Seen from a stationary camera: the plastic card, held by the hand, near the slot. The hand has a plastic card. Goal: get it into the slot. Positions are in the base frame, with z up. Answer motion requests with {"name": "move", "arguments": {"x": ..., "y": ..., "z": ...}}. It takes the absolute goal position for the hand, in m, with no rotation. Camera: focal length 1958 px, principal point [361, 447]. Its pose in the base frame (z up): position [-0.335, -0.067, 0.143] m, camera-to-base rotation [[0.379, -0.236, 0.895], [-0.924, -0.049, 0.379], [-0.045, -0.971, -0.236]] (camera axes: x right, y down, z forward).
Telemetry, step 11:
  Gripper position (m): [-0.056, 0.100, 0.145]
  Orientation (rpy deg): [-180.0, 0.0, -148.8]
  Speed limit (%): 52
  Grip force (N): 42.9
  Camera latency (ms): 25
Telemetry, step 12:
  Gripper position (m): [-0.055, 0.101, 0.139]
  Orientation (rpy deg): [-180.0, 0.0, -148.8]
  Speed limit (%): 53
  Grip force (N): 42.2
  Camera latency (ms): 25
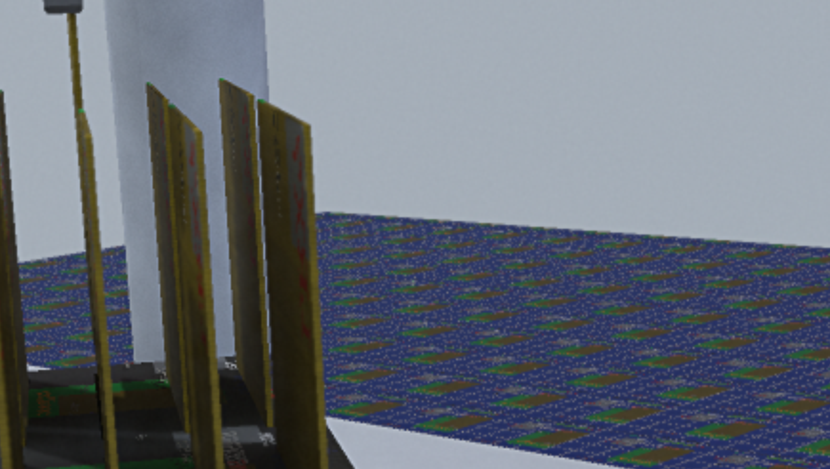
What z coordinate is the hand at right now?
0.139 m
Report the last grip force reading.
42.2 N
